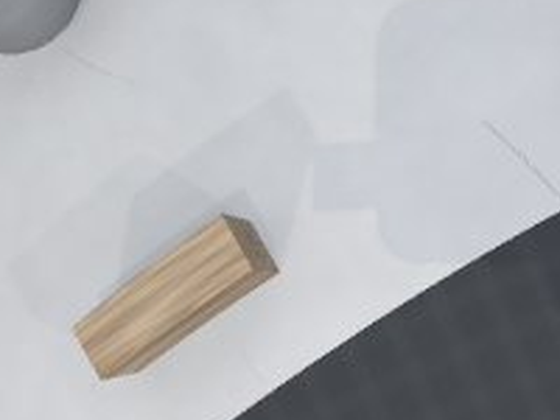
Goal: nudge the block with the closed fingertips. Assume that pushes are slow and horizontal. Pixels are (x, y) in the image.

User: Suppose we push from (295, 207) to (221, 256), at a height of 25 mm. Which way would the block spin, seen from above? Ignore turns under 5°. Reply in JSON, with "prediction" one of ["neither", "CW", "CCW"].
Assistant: {"prediction": "neither"}
